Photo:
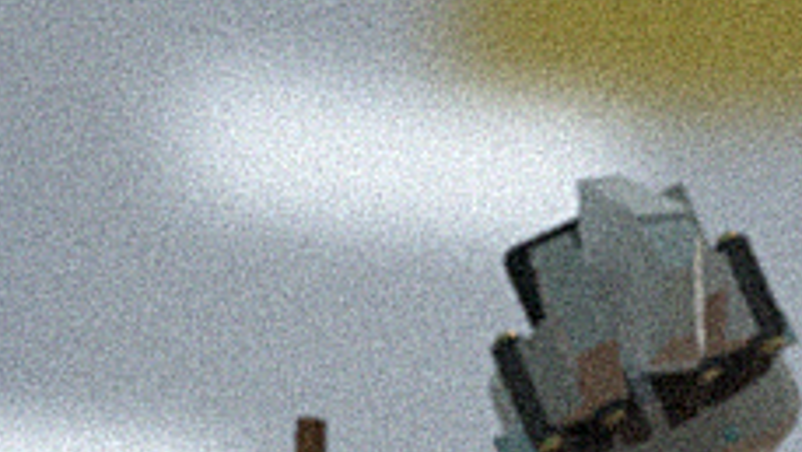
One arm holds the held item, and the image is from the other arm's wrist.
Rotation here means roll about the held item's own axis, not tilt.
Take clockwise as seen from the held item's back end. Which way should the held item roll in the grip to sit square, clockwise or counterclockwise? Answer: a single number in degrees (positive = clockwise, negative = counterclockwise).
+18

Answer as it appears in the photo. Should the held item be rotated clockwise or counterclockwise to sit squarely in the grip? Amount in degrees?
18 deg counterclockwise

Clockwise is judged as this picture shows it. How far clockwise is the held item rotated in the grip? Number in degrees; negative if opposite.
+18
